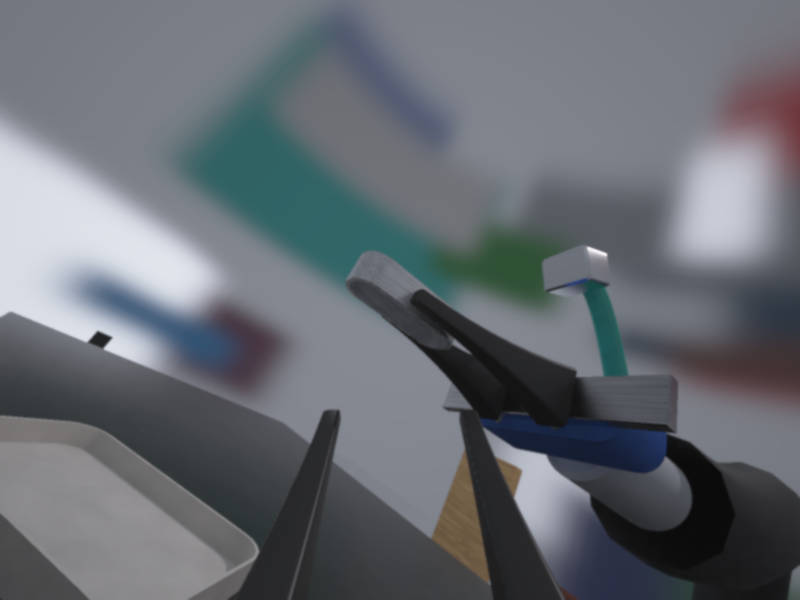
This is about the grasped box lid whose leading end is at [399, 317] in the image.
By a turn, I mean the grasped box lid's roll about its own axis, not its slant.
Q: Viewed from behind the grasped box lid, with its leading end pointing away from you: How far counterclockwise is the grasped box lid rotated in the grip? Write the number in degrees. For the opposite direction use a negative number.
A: 4
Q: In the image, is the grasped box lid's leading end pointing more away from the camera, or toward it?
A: toward
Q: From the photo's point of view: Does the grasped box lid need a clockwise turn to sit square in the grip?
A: no
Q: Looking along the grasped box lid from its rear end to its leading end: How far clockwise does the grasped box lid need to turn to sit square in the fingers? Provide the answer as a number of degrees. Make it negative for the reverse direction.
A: 4
